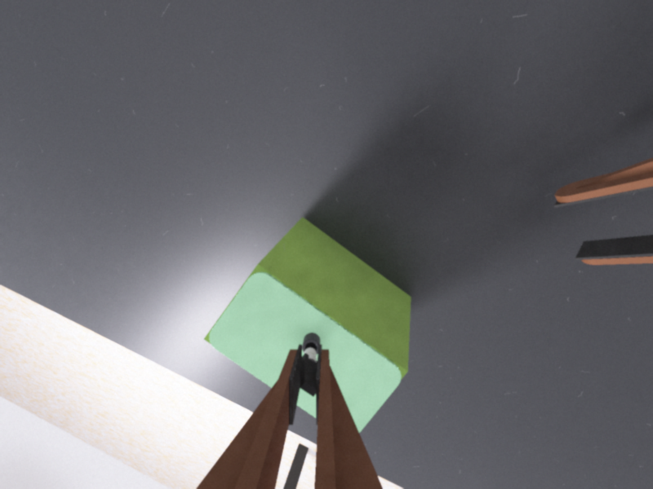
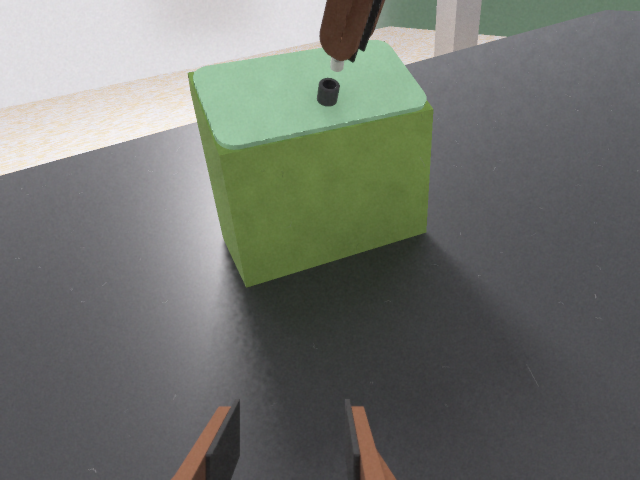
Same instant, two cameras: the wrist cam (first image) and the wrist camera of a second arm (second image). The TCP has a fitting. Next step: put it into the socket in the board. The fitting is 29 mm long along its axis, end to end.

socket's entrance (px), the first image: (311, 347)
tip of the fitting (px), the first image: (310, 353)
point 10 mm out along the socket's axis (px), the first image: (309, 357)
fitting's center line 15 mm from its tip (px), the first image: (309, 369)
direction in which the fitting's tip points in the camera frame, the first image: [-0.05, -0.10, 0.99]
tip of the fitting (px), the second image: (336, 67)
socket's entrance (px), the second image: (329, 84)
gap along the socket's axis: 10.0 mm
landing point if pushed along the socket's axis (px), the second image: (333, 86)
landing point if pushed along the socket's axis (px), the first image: (311, 344)

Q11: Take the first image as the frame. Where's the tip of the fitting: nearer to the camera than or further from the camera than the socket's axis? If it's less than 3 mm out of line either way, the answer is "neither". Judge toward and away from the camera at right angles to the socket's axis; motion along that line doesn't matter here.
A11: neither

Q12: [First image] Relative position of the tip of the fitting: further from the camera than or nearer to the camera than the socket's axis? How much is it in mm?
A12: 2.2 mm nearer
